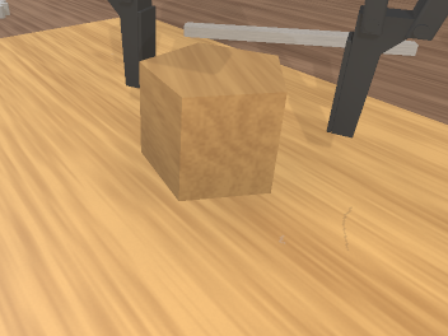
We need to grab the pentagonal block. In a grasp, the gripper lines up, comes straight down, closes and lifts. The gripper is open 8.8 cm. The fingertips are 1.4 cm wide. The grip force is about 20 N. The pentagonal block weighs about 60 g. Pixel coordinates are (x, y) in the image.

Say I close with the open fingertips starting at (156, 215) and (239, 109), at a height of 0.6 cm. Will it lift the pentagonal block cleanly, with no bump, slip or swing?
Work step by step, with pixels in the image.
Way in: clear.
The fingers overlap it by 3.8 cm from their tips.
Width at the pads: 5.5 cm
Once gripped, the pads press on it head-on.
Weight: about 60 g
Center of mass: (212, 116), 0.4 cm horizontally from the middle of where it's gripped
The pads can hold that.
Answer: Yes.
